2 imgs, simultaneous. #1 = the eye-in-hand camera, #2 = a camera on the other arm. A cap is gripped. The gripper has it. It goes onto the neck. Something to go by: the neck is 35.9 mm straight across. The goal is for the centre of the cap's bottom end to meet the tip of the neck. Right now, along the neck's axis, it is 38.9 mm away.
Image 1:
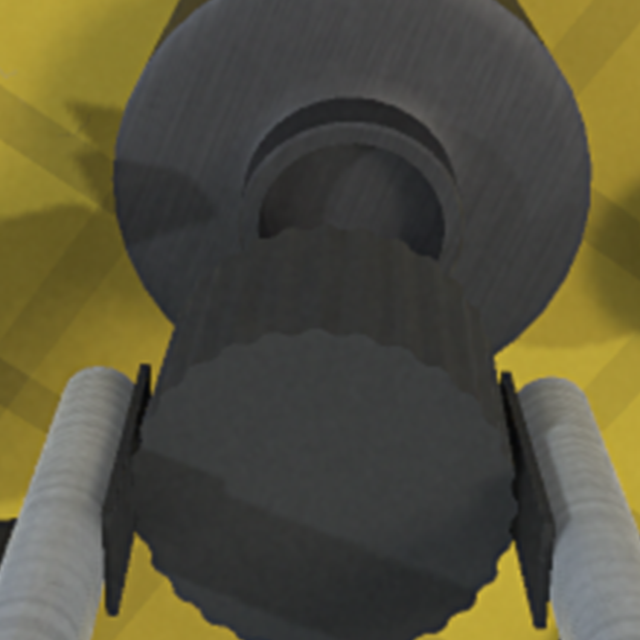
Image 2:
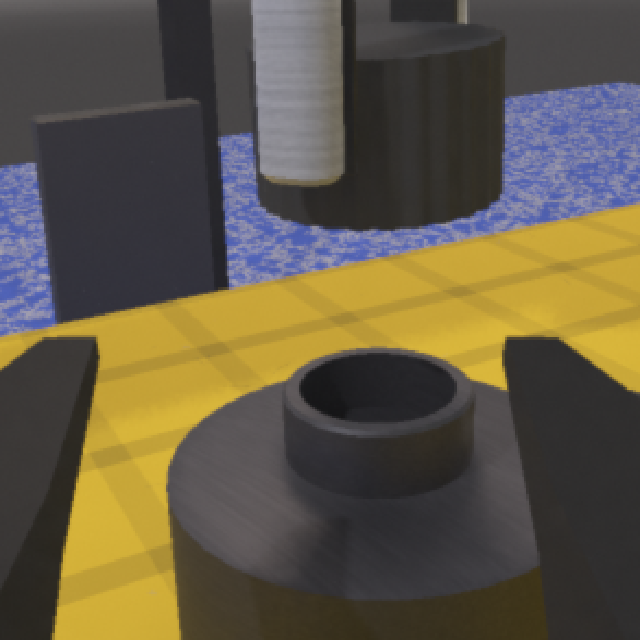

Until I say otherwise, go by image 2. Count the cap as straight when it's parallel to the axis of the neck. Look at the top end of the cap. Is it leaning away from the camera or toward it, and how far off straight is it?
Toward the camera, 2 degrees

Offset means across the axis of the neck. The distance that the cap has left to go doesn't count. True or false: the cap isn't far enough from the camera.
True

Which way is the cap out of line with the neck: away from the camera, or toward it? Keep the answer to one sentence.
It is out of line toward the camera.

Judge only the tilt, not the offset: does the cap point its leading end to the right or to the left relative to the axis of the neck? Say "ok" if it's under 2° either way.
ok

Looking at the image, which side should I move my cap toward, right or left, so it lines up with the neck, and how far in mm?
Left, 1 mm
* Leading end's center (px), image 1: (329, 374)
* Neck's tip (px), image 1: (350, 230)
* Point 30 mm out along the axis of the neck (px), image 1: (354, 324)
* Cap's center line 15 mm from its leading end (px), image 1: (324, 443)
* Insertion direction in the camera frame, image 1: [0.06, -0.31, 0.95]
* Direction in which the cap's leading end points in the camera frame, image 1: [0.09, -0.30, 0.95]
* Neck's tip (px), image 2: (377, 385)
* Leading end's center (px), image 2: (379, 190)
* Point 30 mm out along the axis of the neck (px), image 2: (374, 233)
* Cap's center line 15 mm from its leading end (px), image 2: (376, 104)
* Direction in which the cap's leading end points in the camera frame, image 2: [0.06, 0.94, 0.33]
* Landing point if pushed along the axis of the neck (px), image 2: (382, 395)
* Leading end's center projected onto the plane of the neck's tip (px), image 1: (330, 244)
